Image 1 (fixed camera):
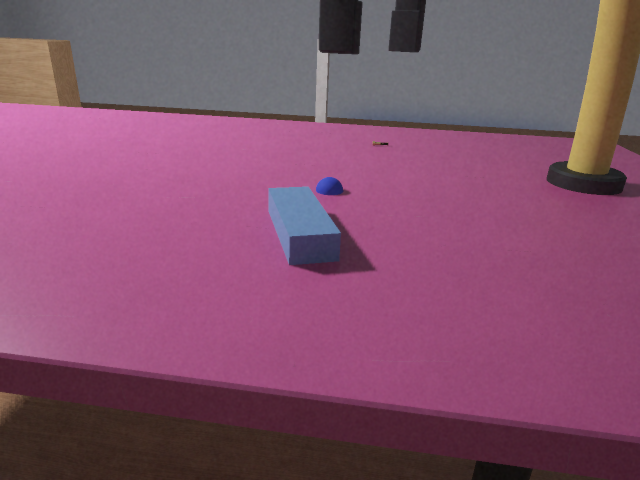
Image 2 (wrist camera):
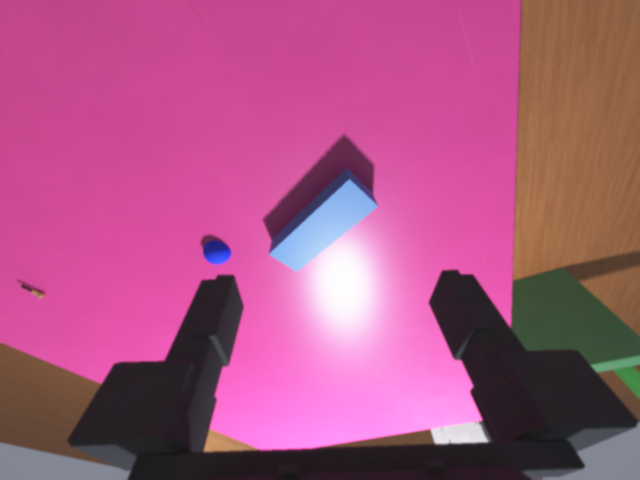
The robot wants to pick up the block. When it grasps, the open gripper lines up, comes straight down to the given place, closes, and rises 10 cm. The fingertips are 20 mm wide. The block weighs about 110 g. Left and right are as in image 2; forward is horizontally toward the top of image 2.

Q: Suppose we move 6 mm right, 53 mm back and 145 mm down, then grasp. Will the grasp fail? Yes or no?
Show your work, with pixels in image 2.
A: Open fingertips: (287, 216) and (372, 214)
Their height above the table: 13 mm
Way in: clear.
The fingers overlap it by 12 mm from their tips.
Width at the pads: 67 mm
Once gripped, the pads press on it about 10° from head-on.
Weight: about 110 g
Center of mass: (319, 225), 17 mm horizontally from the middle of where it's gripped
The pads can hold that.
Answer: No

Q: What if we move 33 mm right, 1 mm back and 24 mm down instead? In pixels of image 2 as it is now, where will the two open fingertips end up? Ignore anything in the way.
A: (312, 256) and (477, 253)

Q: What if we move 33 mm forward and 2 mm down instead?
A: (223, 231) and (456, 227)

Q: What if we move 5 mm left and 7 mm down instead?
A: (231, 280) and (417, 276)

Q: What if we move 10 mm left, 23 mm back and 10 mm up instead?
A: (223, 339) and (407, 335)

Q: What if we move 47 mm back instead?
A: (256, 345) and (411, 341)

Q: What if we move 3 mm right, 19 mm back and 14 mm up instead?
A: (248, 340) and (440, 335)

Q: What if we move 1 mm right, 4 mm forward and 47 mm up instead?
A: (207, 404) and (499, 395)

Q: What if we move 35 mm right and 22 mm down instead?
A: (315, 258) and (483, 254)
